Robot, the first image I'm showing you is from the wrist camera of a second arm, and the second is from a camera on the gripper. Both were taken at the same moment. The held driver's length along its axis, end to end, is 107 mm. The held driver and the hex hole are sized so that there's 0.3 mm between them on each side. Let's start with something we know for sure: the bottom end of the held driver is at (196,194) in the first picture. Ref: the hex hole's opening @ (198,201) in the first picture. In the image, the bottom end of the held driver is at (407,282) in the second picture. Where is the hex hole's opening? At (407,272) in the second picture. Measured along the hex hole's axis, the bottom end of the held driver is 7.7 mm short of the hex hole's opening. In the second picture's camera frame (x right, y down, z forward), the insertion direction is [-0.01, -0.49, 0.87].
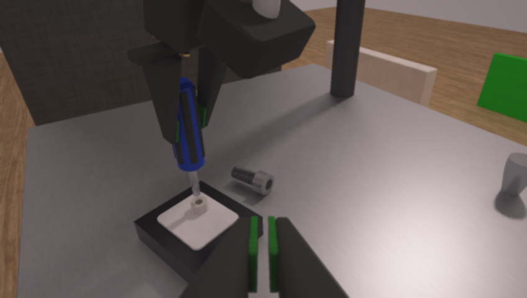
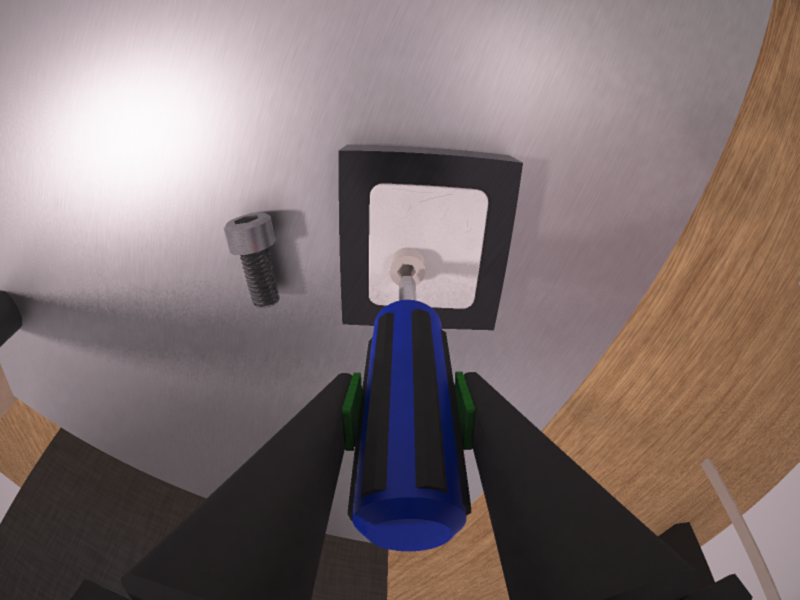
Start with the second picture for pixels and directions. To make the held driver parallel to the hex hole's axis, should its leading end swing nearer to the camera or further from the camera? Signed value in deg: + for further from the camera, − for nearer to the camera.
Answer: 0.0

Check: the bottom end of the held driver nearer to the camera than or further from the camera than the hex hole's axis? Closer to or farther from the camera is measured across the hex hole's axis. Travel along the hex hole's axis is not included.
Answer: further

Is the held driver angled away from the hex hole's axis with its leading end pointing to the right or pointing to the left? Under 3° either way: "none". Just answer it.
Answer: none
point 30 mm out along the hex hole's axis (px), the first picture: (194,175)
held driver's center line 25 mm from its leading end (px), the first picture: (192,172)
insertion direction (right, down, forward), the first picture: [0.03, 0.85, 0.53]
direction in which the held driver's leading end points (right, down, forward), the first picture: [0.03, 0.85, 0.53]
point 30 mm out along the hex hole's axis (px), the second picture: (407,308)
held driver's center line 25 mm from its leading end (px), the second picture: (407,314)
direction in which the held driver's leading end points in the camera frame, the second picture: [-0.01, -0.49, 0.87]
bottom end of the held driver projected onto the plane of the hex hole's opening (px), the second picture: (407,274)
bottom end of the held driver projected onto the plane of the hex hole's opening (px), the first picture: (198,201)
